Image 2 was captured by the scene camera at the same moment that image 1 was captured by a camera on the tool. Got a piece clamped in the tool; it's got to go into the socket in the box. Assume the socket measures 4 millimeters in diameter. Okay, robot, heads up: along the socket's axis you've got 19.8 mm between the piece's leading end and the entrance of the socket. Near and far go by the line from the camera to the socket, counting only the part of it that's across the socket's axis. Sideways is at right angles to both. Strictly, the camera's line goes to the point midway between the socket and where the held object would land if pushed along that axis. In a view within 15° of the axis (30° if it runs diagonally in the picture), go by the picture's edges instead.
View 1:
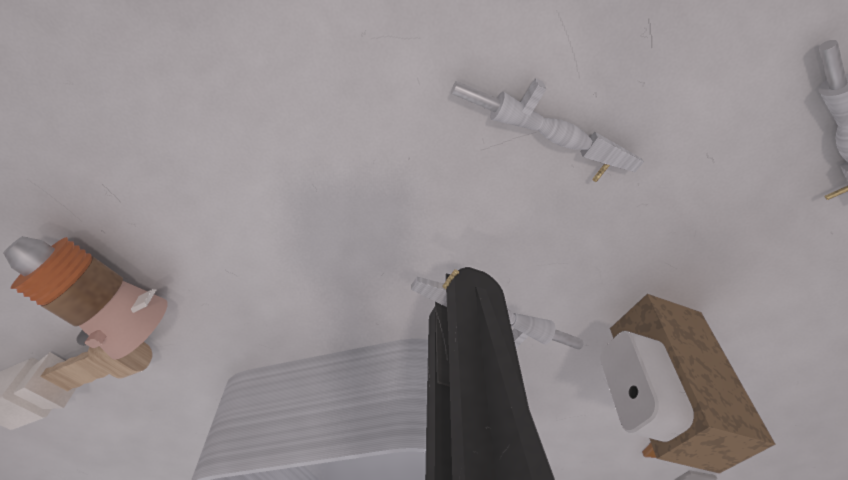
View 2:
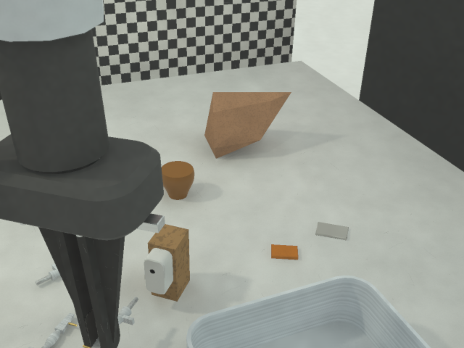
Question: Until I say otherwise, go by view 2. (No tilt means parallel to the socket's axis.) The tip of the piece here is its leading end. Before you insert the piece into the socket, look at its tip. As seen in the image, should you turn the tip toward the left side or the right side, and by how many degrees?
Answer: The left side, 4 degrees
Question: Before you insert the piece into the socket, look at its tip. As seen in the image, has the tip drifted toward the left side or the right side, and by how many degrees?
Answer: The right side, 4 degrees
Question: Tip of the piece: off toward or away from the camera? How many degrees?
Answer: Toward, 2°
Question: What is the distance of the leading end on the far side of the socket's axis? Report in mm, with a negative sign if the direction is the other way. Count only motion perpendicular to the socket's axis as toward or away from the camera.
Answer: 10.4
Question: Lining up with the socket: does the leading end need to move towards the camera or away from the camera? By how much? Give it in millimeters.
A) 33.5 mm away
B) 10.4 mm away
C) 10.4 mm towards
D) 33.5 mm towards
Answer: C
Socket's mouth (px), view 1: (633, 392)
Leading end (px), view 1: (579, 344)
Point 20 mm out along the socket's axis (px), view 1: (579, 377)
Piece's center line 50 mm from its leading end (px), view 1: (439, 292)
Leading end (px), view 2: (136, 298)
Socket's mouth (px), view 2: (152, 271)
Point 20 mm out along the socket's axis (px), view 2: (139, 289)
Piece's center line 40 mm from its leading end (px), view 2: (104, 339)
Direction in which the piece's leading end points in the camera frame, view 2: [0.39, -0.48, 0.79]
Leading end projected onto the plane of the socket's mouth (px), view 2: (148, 280)
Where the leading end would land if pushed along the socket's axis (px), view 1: (630, 359)
